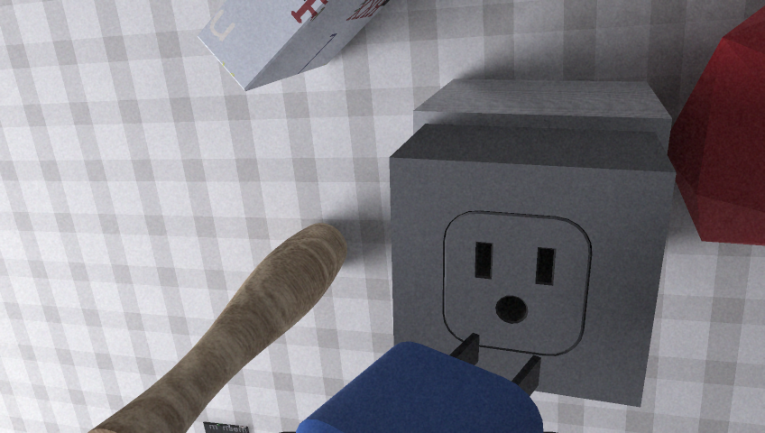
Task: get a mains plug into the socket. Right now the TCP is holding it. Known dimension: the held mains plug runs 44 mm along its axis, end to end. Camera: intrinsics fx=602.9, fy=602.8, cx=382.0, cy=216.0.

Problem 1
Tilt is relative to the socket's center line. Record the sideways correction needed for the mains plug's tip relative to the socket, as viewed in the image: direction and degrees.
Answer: Left, 19.6°
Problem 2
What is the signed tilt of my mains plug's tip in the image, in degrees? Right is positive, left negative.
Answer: 19.6°
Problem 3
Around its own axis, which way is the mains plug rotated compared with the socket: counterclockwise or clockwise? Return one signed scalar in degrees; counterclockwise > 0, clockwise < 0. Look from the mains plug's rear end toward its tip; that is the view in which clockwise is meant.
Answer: -1.4
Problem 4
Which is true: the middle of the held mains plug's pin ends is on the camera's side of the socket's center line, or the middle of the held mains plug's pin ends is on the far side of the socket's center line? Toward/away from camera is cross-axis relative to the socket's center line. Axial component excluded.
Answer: Far side
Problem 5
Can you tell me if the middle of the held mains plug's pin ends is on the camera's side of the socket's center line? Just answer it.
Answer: No
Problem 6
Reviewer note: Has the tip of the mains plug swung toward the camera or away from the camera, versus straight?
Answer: The tip has swung 3.8° toward the camera.
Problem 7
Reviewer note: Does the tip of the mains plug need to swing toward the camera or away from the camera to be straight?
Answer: The tip needs to swing 3.8° away from the camera.
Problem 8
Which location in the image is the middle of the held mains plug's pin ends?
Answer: [504, 379]
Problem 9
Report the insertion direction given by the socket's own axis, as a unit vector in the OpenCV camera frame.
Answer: [0.29, -0.35, 0.89]
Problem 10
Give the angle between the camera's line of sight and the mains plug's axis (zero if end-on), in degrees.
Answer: 43.2
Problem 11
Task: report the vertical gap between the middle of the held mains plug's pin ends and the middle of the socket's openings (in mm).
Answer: 16
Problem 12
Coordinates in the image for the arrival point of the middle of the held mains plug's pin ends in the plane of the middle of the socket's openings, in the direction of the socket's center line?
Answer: [511, 336]
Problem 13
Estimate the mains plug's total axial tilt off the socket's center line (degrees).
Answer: 20.0
